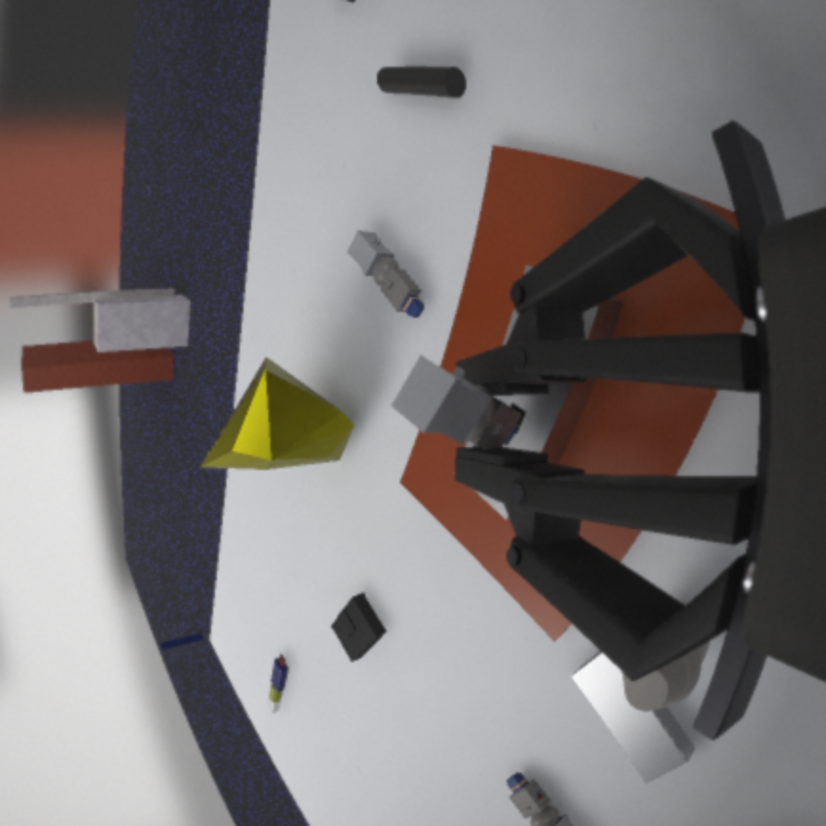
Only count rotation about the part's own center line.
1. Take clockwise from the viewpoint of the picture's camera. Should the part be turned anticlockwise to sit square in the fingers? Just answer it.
yes
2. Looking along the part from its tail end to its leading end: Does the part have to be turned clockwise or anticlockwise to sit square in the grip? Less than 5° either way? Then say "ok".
anticlockwise
